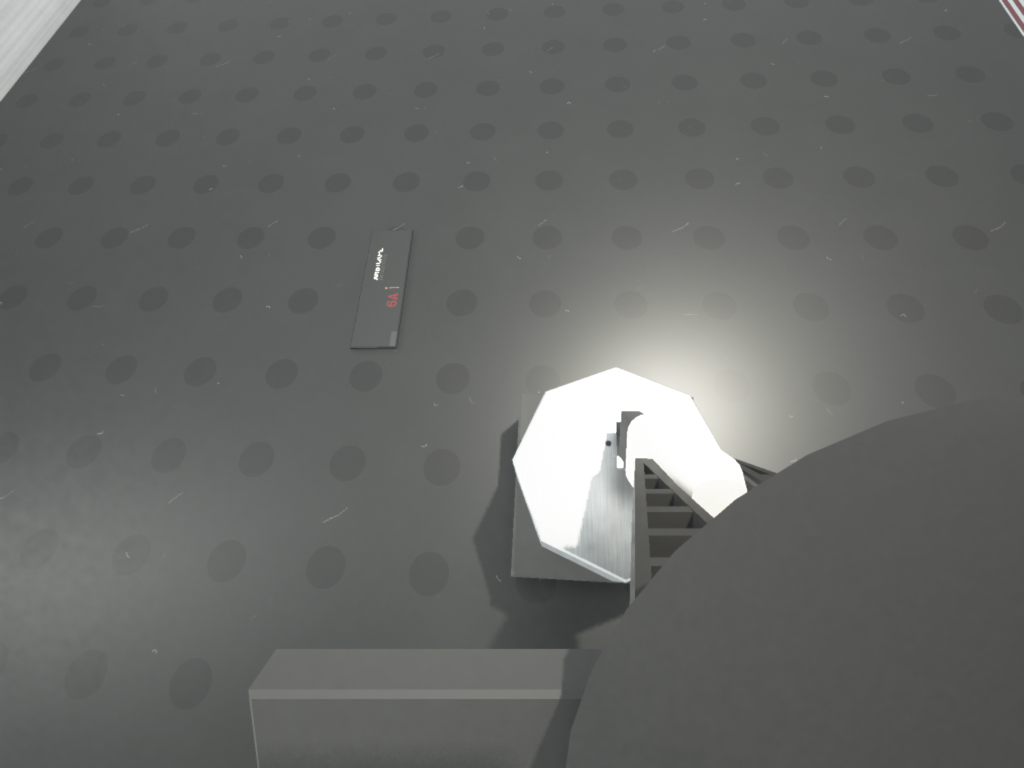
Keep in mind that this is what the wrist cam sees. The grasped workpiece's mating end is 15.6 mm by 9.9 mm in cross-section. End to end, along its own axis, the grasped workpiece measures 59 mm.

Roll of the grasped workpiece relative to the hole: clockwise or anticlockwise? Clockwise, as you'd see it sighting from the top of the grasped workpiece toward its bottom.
Anticlockwise
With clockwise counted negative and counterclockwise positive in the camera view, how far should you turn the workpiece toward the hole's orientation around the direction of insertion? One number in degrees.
-2°
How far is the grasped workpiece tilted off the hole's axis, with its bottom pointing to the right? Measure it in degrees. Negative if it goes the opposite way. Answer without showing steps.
-3
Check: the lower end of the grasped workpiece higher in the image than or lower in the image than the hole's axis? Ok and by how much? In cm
0.21 cm higher
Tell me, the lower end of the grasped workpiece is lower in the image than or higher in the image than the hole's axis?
Higher
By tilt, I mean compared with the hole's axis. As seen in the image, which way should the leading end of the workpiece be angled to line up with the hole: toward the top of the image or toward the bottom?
bottom
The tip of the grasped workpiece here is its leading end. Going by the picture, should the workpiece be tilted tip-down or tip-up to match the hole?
tip-down
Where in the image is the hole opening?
(632, 444)
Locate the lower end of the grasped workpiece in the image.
(634, 433)
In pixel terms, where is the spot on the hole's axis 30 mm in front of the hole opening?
(652, 415)
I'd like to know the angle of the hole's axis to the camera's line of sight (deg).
19
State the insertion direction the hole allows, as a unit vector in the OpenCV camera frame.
[0.06, 0.40, 0.91]
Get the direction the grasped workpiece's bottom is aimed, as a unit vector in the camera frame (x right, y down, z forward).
[0.00, -0.17, 0.98]
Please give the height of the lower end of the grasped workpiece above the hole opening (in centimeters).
0.61
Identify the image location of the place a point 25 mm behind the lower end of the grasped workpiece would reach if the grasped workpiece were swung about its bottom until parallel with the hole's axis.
(652, 406)
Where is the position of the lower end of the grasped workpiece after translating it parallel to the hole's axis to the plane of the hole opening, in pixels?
(631, 438)
